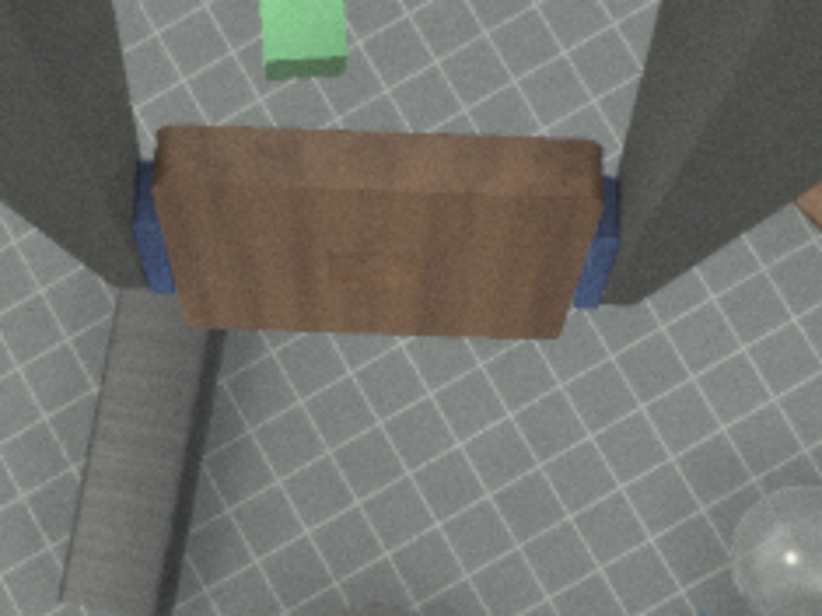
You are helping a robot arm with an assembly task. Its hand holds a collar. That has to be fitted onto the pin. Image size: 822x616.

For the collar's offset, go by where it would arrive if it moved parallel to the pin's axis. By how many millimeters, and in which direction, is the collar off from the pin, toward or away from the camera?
2.0 mm away from the camera

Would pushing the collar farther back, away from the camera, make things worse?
Yes

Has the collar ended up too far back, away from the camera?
Yes

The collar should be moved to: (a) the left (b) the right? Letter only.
a

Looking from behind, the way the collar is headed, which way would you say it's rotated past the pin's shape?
Counterclockwise.

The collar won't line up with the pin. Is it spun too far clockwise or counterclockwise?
It's spun 2.3° too far counterclockwise.

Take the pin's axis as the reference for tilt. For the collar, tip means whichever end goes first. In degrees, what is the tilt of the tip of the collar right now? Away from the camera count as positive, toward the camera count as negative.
+12.5°

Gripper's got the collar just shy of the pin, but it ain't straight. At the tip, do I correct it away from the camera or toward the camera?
Toward

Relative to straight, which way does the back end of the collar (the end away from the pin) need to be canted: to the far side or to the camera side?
Far side

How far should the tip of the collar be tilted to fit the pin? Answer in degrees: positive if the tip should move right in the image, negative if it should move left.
-6.3°

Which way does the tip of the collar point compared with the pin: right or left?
Right

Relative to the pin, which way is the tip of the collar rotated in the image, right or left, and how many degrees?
Right, 6.3 degrees
